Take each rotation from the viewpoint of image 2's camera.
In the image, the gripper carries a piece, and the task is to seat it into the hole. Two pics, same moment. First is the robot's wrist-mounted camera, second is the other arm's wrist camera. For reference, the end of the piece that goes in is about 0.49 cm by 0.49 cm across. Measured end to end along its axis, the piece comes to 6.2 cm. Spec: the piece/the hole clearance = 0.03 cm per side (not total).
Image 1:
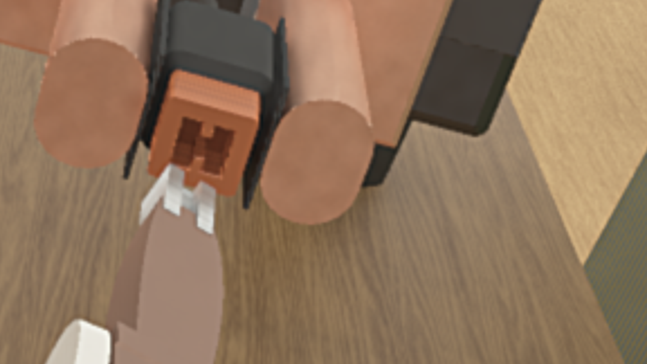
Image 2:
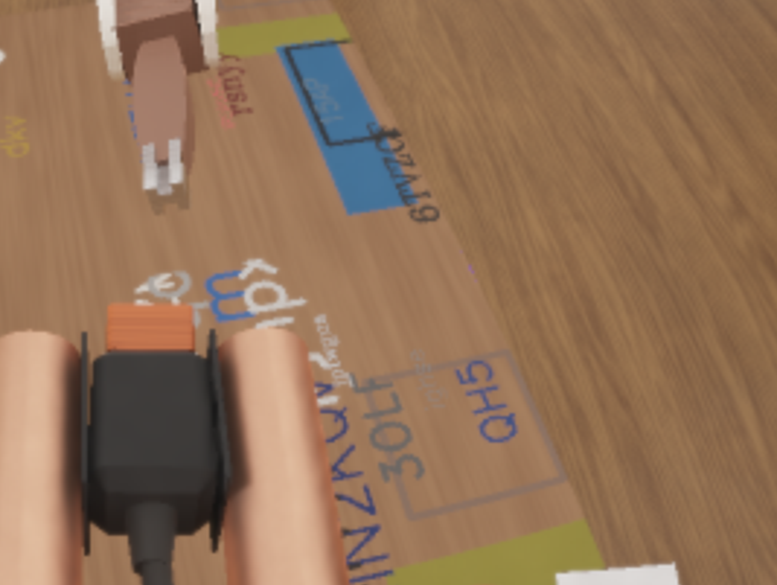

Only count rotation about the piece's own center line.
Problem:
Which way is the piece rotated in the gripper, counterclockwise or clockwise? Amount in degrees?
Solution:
Counterclockwise, 7 deg
